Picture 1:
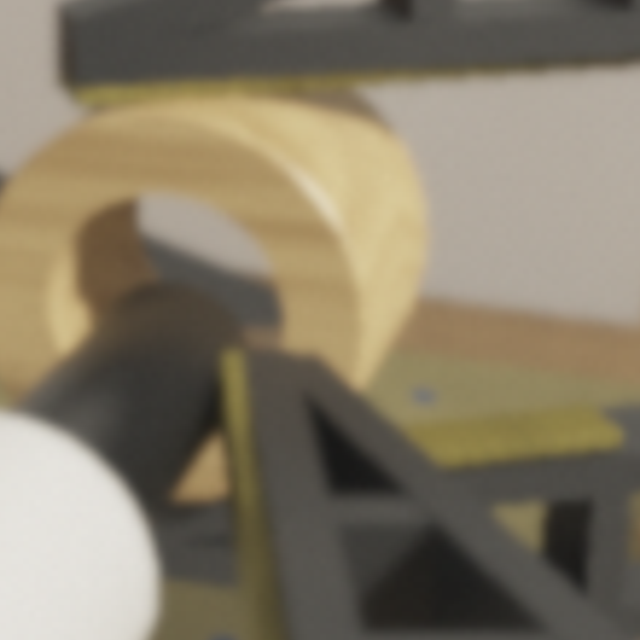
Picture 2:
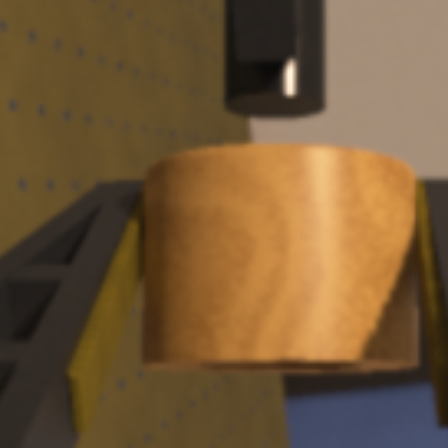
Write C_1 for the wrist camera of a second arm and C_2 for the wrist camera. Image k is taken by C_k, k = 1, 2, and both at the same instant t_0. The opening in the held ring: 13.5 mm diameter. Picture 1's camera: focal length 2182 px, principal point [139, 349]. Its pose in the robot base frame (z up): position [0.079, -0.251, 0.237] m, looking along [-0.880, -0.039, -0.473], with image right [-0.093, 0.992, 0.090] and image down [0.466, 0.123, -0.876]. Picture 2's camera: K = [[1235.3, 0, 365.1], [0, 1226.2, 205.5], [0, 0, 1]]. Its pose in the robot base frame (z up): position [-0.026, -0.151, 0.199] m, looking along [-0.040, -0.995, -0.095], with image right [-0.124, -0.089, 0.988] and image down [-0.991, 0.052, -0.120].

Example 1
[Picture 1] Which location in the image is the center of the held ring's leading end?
[165, 313]
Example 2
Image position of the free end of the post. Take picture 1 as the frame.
[172, 358]
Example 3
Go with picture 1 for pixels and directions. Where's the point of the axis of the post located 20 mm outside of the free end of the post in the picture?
[269, 243]
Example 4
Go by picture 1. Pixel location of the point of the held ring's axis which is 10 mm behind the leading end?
[215, 257]
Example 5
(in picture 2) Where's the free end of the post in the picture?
[275, 107]
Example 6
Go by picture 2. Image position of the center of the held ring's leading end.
[281, 173]
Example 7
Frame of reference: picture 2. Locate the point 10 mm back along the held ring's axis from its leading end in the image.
[281, 290]
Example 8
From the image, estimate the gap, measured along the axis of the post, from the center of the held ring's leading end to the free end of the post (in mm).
5 mm
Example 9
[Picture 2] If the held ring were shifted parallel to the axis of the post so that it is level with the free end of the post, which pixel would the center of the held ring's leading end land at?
[281, 113]
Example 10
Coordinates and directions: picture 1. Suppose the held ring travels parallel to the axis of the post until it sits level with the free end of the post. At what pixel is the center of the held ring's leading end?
[135, 346]
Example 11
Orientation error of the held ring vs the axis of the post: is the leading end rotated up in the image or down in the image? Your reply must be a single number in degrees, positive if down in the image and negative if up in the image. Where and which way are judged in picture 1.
0
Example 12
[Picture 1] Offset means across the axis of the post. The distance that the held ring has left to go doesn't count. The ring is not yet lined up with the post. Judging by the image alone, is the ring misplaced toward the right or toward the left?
Toward the left
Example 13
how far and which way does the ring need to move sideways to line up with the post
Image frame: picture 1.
2 mm right
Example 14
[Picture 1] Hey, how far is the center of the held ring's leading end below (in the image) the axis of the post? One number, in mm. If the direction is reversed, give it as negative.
0
